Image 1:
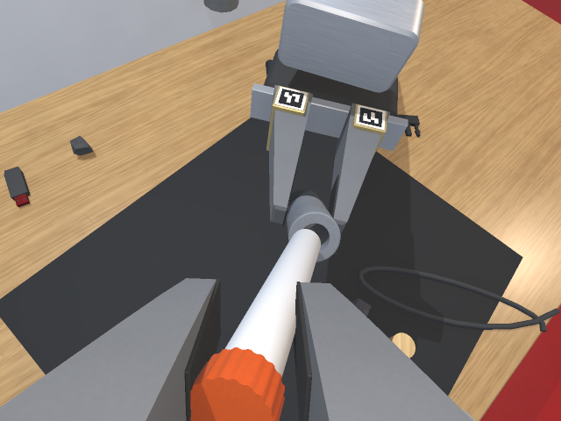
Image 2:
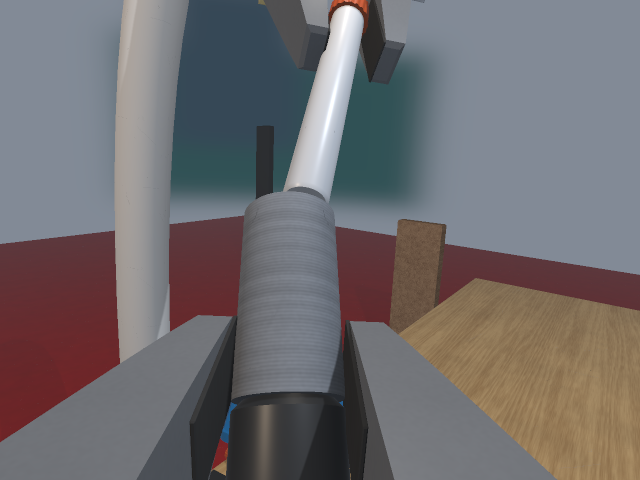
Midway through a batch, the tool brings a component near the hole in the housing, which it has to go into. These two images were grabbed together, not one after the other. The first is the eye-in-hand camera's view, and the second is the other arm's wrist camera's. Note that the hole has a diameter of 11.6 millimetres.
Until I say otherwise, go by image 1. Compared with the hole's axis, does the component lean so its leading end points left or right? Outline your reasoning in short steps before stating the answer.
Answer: Leading end at (306, 242)
50 mm back along its center line: (278, 306)
If it were straight, that would be at (322, 306)
The difference has a component of 42.8 px left
At about 4.3 px/mm, that's 42.8 / 4.3 = 10.0 mm
Its back end leans asin(10.0 / 50) = 12° that way, so its leading end points right
So: right
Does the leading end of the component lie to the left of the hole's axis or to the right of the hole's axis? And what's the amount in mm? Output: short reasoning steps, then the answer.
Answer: Leading end at (306, 242), hole at (314, 237)
Gap along the axis ≈ 5.2 mm
Pushed straight in, it lands at (304, 238)
Its miss has a component of 9.5 px left
Scale that way ≈ 2.62 px/mm
Offset = 9.5 / 2.62 = 3.6 mm
So: left, 3.6 mm
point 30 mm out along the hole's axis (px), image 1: (324, 266)
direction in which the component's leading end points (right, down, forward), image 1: [0.20, -0.21, 0.96]
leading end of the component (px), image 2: (305, 200)
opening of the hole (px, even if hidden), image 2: (289, 216)
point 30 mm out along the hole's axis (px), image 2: (290, 119)
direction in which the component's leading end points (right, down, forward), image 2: [-0.16, 0.83, -0.54]
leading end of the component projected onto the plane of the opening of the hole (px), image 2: (305, 219)
